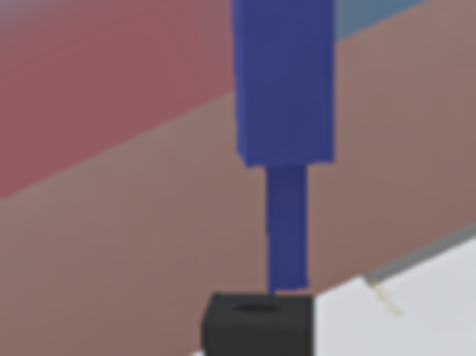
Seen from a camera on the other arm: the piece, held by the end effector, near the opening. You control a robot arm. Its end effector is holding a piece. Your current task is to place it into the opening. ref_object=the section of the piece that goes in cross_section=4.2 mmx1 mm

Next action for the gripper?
Swing the piece's rear end 5° to the near side, pivoting on its tip. Twist it 16° clockwise, as seen from its rear end. Shift the piece 3.0 mm left. Then push it straight in.

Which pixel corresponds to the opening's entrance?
x=258, y=307

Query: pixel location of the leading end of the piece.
x=287, y=289

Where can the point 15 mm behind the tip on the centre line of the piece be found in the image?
x=284, y=142

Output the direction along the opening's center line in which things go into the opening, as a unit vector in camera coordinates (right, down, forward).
[0.01, 0.84, 0.54]

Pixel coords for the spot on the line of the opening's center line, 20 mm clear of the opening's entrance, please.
x=250, y=115

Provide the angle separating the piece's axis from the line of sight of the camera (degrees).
70°

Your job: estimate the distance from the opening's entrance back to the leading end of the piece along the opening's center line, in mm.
2.0 mm

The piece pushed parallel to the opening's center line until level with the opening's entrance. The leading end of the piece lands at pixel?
x=287, y=306

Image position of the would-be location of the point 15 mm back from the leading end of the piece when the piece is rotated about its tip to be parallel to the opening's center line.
x=283, y=146

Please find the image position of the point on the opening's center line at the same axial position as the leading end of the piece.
x=257, y=290

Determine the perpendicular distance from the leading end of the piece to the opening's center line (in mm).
3.0 mm
